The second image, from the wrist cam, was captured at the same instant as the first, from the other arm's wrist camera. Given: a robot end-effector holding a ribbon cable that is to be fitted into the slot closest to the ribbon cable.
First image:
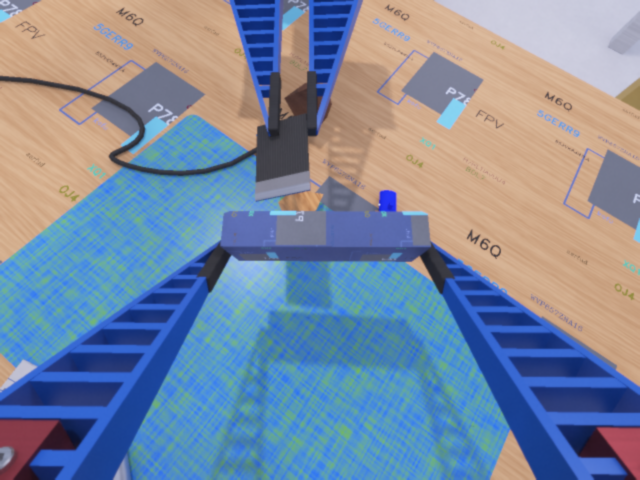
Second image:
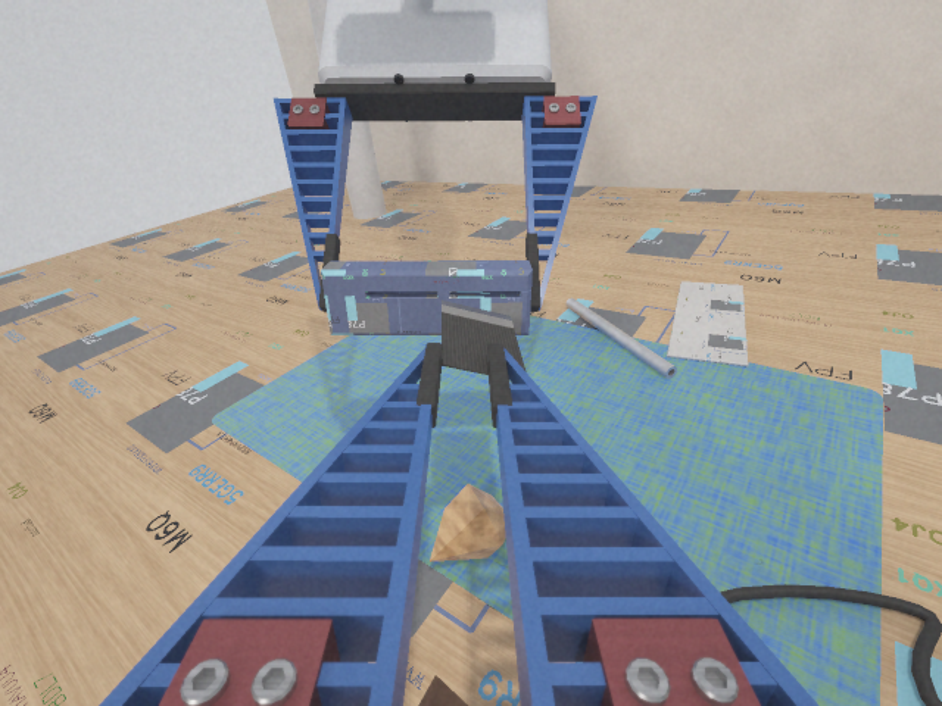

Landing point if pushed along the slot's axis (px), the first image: (281, 219)
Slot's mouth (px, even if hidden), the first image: (272, 217)
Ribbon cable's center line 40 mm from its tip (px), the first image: (281, 127)
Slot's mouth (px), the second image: (485, 294)
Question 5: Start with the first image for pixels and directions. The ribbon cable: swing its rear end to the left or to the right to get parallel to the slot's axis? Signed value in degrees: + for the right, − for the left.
3
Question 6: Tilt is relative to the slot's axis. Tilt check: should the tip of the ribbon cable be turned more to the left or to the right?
left
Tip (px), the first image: (282, 195)
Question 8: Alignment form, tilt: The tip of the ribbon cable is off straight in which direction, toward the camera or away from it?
The tip is off straight by 6° toward the camera.
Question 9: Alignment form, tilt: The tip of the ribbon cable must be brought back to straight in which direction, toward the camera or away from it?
The tip must be brought back 6° away from the camera.
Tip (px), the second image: (476, 309)
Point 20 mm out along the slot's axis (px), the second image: (485, 312)
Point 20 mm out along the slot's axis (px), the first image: (274, 177)
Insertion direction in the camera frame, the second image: [0.01, -0.44, 0.90]
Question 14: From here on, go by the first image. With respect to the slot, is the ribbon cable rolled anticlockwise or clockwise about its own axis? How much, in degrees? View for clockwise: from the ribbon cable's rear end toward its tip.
Clockwise, 16 degrees
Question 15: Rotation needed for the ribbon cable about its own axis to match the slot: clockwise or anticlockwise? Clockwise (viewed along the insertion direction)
Anticlockwise
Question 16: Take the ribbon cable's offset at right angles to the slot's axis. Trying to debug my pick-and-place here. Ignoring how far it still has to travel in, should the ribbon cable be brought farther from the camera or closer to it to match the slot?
Closer
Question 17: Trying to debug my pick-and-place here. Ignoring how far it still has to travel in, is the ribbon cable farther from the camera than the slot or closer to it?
Farther
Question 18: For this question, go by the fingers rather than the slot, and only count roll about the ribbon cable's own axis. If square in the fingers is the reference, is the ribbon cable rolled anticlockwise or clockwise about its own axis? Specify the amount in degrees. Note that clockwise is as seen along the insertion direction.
Clockwise, 15 degrees
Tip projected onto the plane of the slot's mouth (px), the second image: (476, 299)
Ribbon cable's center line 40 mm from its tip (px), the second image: (484, 366)
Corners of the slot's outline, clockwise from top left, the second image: (449, 291), (520, 291), (520, 297), (449, 297)
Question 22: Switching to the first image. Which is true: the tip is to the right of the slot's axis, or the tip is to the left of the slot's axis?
Right
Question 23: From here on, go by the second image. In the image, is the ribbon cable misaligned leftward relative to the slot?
Yes
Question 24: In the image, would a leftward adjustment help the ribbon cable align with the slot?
No
